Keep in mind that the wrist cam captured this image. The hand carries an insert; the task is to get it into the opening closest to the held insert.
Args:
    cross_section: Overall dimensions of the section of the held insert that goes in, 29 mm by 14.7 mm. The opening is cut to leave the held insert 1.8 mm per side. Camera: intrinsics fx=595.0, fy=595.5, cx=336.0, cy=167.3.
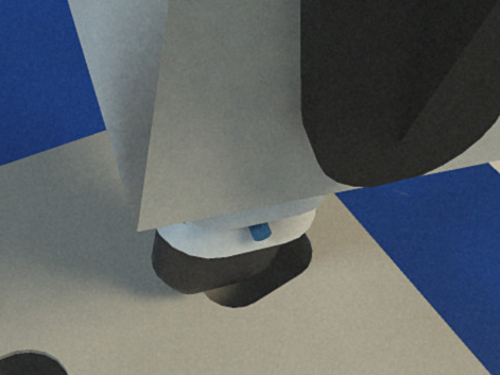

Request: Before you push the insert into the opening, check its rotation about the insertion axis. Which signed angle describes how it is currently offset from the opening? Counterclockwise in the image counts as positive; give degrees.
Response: -16°

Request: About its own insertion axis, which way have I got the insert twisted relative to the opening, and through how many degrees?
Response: Clockwise, through 16 degrees.

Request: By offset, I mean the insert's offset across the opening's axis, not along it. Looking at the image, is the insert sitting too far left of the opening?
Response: Yes

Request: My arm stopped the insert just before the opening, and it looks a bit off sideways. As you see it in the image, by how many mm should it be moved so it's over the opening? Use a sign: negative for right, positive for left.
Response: -9.6 mm

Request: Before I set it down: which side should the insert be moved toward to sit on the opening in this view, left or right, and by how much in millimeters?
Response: Right, 9.6 millimeters

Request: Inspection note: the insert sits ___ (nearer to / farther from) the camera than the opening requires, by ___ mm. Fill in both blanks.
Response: Nearer to, 9.0 mm

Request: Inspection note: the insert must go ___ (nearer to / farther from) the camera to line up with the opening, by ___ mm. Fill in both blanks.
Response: Farther from, 9.0 mm

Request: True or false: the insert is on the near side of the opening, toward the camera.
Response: True
